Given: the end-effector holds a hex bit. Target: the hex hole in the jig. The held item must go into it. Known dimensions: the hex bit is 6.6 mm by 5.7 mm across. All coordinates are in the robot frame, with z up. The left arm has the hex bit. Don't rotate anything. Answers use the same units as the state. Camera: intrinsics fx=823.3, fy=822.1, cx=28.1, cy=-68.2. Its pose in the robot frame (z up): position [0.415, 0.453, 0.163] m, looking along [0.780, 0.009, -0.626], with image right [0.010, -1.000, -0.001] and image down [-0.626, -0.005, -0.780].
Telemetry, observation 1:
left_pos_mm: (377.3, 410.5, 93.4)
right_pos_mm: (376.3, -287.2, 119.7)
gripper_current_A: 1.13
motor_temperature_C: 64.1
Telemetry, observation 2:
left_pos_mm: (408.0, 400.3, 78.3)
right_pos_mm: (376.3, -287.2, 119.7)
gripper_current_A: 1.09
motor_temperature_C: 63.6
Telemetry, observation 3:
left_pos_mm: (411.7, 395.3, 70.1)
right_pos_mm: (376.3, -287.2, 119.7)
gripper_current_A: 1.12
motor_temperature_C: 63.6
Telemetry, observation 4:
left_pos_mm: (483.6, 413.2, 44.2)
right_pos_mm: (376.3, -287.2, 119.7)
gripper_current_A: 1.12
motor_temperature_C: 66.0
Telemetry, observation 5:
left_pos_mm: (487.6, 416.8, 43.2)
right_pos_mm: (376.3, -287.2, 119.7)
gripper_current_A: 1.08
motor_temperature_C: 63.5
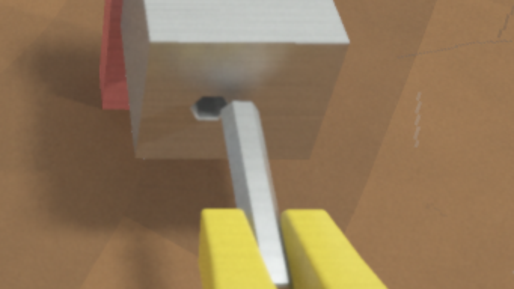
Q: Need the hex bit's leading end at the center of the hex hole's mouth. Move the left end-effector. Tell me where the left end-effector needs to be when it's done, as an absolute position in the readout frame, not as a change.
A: (490.0, 421.0, 40.4)
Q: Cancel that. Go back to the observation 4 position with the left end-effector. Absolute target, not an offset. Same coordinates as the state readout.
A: (483.6, 413.2, 44.2)
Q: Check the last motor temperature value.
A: 63.5 C
